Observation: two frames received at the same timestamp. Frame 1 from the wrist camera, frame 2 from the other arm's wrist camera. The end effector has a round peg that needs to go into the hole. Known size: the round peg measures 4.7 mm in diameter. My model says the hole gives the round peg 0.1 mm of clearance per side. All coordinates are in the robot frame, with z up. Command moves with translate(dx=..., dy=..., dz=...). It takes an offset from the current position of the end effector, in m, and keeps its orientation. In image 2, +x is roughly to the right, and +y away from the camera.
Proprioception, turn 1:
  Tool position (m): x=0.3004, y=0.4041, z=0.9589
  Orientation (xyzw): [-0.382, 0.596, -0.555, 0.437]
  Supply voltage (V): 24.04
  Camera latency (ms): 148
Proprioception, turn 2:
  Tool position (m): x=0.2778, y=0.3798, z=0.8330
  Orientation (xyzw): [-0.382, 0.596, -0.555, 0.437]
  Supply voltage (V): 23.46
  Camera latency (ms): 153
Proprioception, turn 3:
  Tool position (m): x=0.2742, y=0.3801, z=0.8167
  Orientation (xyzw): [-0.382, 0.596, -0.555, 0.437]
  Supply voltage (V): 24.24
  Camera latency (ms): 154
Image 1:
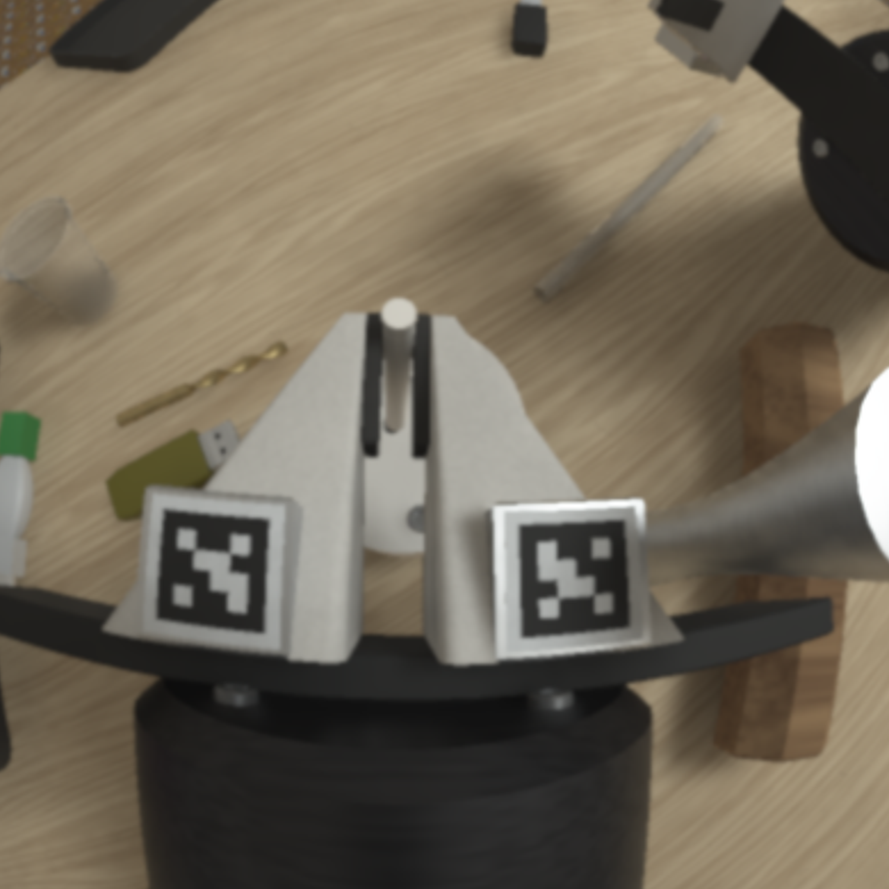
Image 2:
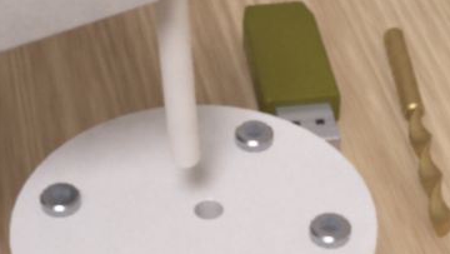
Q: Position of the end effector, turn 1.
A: x=0.3004, y=0.4041, z=0.9589
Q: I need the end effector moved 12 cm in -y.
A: translate(dx=0.0000, dy=-0.1200, dz=0.0000)
